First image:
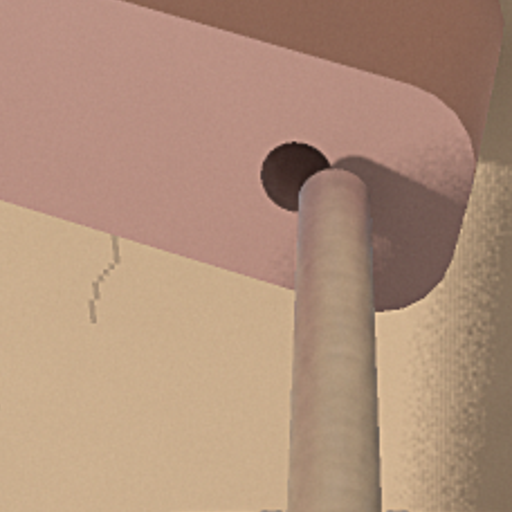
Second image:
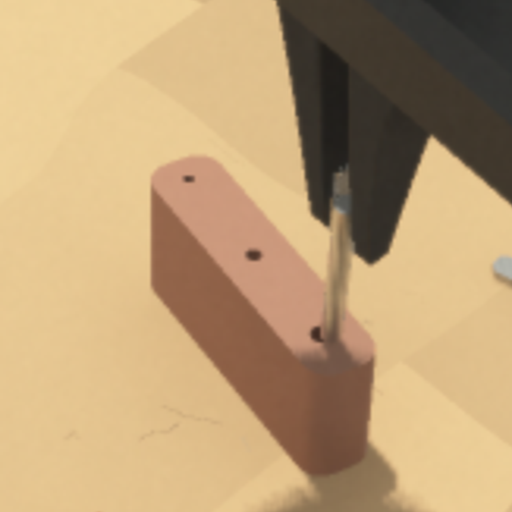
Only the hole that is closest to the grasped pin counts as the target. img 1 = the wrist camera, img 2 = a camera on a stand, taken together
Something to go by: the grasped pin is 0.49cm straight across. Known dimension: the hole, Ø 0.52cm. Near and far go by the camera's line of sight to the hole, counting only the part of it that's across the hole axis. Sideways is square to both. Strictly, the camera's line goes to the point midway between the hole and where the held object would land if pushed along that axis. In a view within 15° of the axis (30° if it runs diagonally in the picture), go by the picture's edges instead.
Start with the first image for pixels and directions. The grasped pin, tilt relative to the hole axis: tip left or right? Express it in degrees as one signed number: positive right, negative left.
-12
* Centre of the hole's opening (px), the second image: (321, 334)
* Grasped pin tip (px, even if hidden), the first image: (334, 197)
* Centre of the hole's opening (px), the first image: (297, 177)
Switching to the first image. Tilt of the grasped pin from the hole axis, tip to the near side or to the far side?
Near side
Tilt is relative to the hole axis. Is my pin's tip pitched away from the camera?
No.
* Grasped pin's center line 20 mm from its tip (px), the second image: (337, 281)
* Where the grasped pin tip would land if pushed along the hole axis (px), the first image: (339, 184)
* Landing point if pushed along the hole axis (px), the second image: (330, 342)
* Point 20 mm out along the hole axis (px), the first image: (233, 313)
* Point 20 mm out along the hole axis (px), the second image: (326, 264)
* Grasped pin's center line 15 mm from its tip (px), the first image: (334, 334)
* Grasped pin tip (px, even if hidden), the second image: (331, 334)
